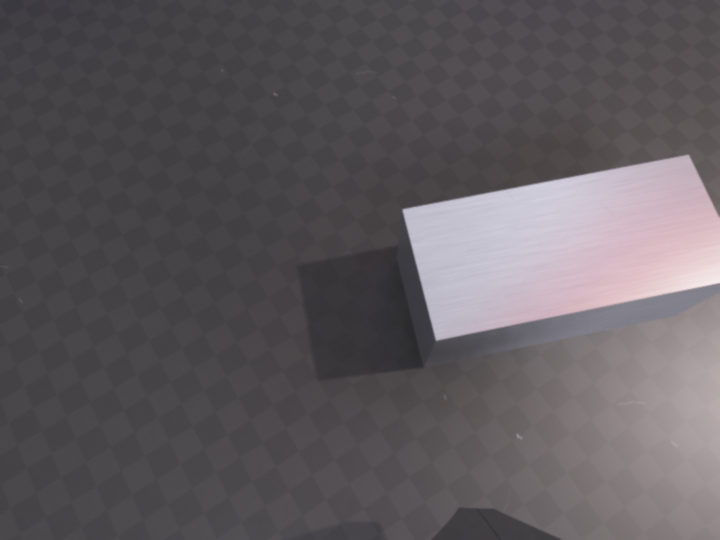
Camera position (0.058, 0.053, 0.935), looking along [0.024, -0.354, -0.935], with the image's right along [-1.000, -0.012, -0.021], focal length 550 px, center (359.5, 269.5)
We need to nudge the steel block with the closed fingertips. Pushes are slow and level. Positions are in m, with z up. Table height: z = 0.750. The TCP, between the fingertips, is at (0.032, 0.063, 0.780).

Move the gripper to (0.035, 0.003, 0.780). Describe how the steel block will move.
It slides, and turns clockwise by about 15° (seen from above).
